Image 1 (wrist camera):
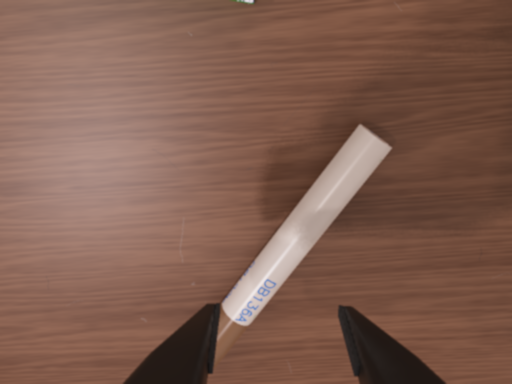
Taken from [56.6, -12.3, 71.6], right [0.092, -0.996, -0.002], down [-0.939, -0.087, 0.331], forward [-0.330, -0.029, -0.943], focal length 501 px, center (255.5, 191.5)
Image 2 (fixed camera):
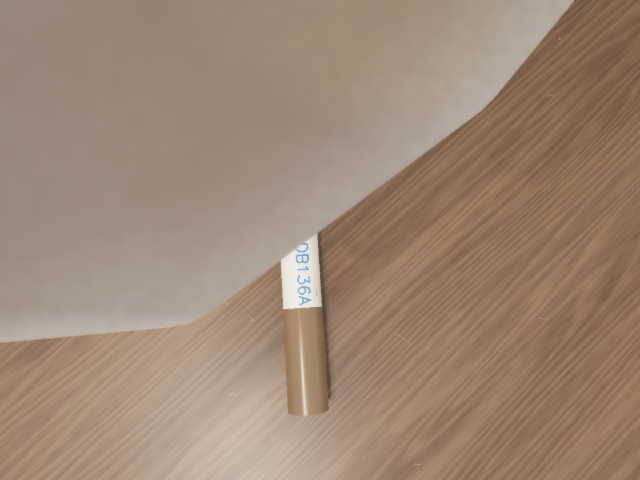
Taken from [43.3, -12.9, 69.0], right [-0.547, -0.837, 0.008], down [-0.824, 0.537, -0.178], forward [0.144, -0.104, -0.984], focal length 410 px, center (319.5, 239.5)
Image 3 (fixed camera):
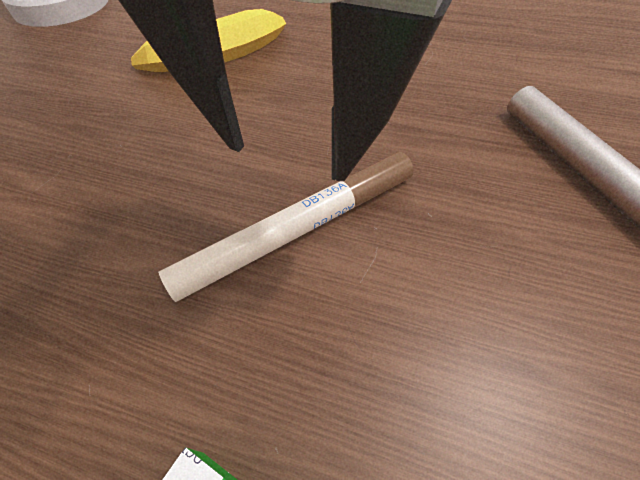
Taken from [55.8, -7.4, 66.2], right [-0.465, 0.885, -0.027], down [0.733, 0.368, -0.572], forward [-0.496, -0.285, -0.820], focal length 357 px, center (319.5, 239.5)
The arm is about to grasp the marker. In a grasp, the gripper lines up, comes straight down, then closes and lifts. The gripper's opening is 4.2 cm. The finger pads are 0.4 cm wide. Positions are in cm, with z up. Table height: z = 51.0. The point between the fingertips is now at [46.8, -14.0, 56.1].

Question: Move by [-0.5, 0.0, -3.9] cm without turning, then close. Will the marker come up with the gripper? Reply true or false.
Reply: false

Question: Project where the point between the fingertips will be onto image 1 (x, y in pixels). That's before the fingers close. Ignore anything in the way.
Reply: [274, 269]

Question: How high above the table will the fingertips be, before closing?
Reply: 1.2 cm

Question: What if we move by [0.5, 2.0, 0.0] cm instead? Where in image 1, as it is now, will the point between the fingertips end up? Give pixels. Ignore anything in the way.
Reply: [224, 291]

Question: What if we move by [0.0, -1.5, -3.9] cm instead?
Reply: [309, 262]

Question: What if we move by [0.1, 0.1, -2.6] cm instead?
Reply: [275, 270]
